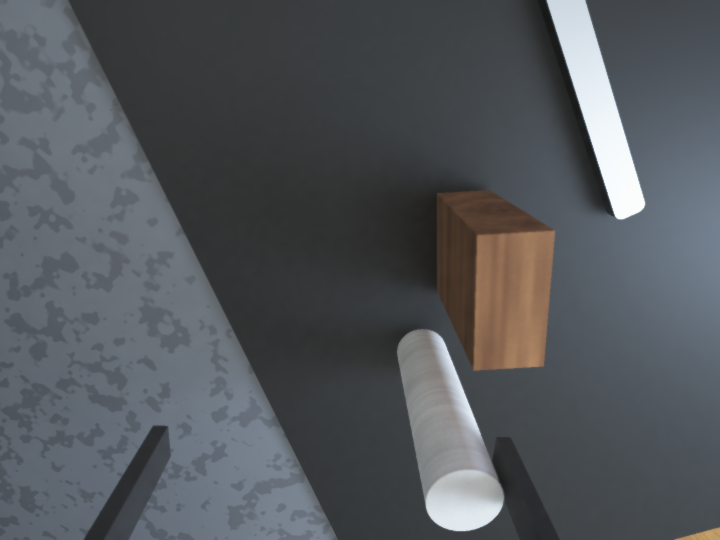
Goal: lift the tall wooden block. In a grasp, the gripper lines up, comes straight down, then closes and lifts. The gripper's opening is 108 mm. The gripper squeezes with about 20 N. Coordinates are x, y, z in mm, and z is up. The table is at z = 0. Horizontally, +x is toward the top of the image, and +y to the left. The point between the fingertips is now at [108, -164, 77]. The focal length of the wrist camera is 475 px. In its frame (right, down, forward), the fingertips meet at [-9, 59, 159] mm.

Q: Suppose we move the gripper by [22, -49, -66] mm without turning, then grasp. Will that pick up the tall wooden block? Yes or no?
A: Yes

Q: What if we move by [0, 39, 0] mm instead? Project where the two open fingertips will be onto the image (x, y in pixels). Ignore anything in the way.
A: [49, 441] and [376, 452]

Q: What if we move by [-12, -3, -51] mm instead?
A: [221, 385] and [464, 394]

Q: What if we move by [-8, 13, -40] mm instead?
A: [175, 390] and [433, 400]

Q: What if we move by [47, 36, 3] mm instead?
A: [20, 316] and [392, 332]

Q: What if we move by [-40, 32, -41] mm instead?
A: [141, 455] and [387, 462]

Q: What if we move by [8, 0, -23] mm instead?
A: [189, 381] and [478, 391]

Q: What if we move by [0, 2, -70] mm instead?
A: [217, 340] and [446, 349]

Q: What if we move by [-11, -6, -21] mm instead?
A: [208, 426] and [489, 435]
